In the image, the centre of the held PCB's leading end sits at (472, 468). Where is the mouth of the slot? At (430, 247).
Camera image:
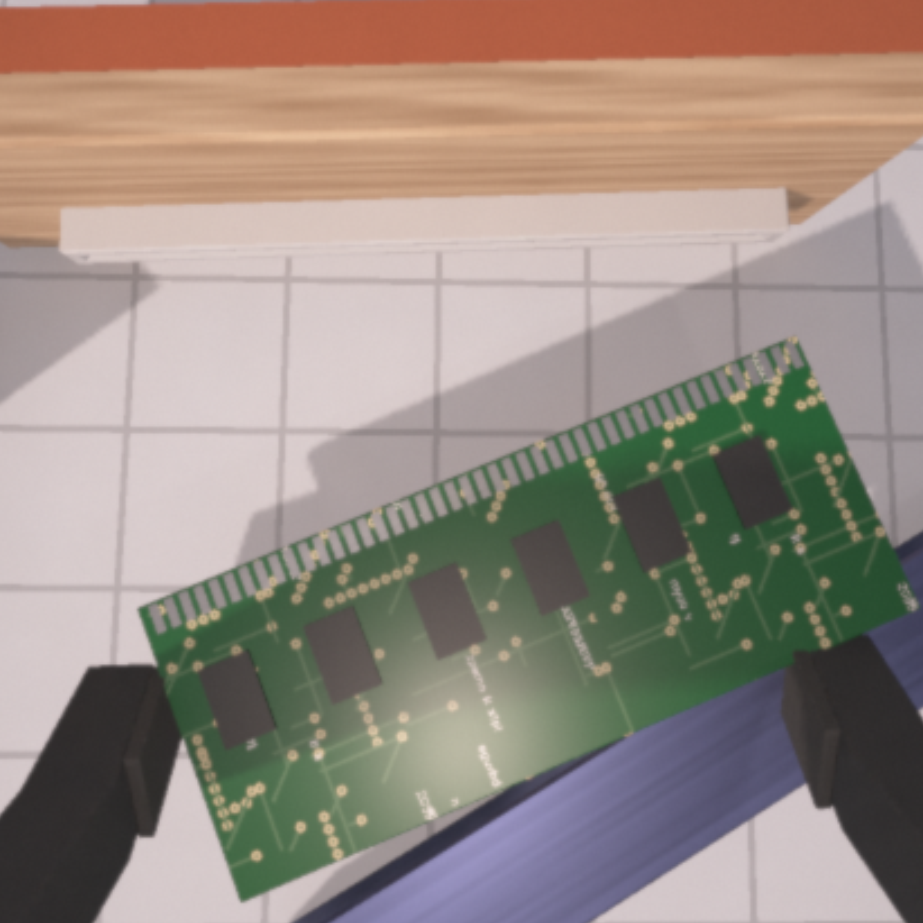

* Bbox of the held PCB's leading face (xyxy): [153, 341, 780, 600]
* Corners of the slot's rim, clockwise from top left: (97, 256), (754, 236), (749, 239), (102, 259)
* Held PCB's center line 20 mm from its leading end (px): (532, 616)
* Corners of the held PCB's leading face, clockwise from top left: (153, 600), (780, 341), (776, 343), (157, 599)
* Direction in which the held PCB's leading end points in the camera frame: [-0.38, -0.91, 0.15]
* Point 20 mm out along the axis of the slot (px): (435, 394)
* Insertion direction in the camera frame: [-0.04, -0.99, 0.16]
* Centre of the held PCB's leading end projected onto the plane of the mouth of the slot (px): (463, 241)
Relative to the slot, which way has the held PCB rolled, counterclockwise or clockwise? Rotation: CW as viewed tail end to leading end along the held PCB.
Counterclockwise
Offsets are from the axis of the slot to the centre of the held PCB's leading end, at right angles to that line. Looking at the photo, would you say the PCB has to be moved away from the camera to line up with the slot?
Yes
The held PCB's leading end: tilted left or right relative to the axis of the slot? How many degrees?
20° left
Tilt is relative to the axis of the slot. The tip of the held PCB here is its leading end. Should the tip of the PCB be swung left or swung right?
It should be swung right.
